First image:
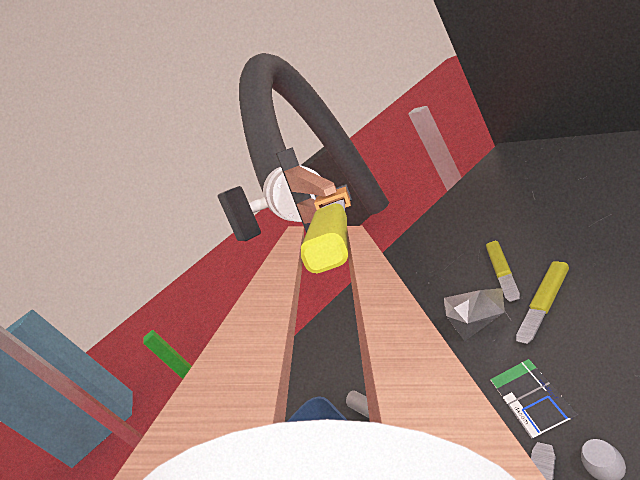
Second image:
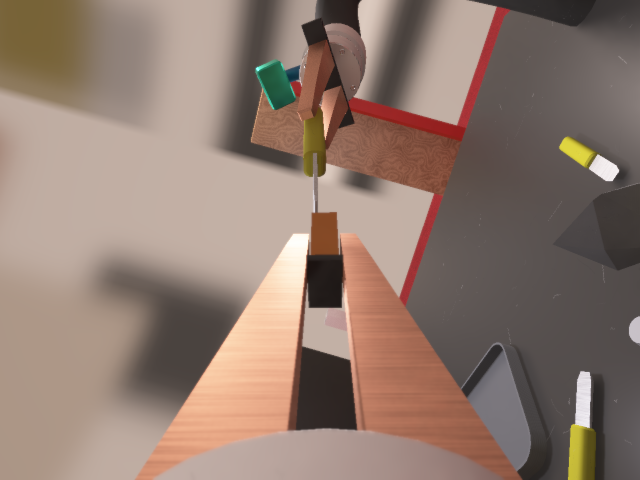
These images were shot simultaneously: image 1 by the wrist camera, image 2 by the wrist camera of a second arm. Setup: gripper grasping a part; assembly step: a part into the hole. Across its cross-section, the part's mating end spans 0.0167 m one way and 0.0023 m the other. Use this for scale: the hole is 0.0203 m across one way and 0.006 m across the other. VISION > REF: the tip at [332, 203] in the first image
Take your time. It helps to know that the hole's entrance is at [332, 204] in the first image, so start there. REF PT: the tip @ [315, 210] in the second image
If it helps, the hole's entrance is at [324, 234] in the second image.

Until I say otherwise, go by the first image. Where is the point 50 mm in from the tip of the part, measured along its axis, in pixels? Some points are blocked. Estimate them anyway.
[330, 218]

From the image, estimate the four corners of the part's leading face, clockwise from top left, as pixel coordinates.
[325, 205], [340, 200], [340, 201], [325, 207]

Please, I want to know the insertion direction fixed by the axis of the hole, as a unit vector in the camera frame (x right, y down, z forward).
[0.06, -0.28, 0.96]

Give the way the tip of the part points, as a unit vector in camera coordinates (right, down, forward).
[0.06, -0.26, 0.96]

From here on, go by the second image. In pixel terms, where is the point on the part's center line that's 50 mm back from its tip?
[314, 162]

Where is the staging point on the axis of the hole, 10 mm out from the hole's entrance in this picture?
[324, 221]

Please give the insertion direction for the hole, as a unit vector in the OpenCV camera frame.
[0.00, 0.65, -0.76]

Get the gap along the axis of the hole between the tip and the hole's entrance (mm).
23 mm

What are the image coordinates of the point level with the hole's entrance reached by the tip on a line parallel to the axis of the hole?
[315, 238]

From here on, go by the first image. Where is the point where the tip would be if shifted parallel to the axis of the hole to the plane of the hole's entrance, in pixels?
[333, 198]

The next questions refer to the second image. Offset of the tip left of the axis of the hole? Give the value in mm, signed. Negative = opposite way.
4

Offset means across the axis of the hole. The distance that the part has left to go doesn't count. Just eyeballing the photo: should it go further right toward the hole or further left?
It should go further right.

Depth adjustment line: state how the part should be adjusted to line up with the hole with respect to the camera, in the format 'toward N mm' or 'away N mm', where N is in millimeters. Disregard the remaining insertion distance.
toward 3 mm

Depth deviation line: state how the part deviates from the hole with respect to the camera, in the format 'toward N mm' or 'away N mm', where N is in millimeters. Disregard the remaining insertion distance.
away 3 mm

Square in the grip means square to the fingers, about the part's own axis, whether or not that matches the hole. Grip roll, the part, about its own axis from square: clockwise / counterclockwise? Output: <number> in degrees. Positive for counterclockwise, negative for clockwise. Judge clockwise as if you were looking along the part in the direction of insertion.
21

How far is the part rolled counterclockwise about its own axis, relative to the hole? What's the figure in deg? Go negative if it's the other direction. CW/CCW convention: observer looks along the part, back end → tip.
2

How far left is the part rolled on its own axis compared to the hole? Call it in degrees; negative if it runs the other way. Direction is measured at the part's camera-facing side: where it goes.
-2

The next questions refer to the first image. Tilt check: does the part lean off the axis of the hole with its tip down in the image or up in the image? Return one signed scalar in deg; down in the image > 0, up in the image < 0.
1
